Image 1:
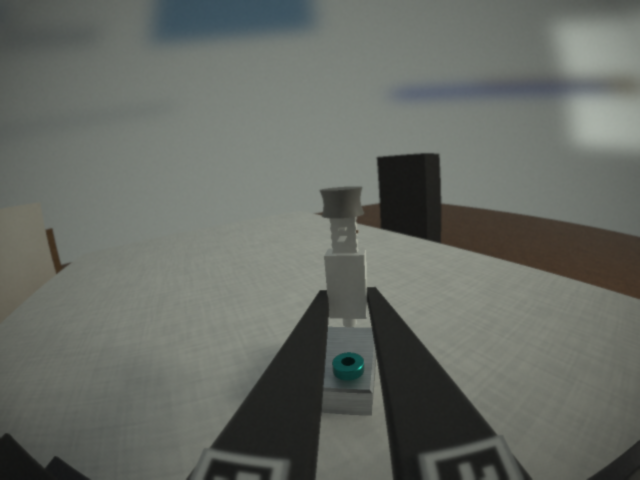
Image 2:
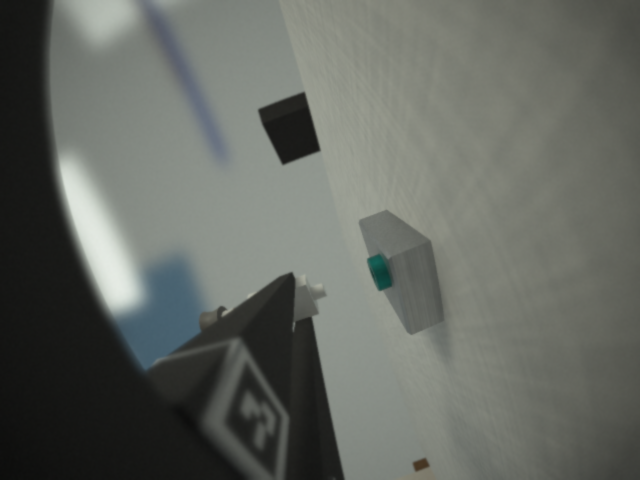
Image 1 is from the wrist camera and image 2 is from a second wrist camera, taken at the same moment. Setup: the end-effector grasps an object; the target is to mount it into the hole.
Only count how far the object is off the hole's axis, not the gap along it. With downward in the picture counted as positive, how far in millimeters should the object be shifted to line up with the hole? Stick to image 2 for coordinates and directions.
+1.5 mm
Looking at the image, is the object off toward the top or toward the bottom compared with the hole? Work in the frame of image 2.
It's off toward the top of the image.
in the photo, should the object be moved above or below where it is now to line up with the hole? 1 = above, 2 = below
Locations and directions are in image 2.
2
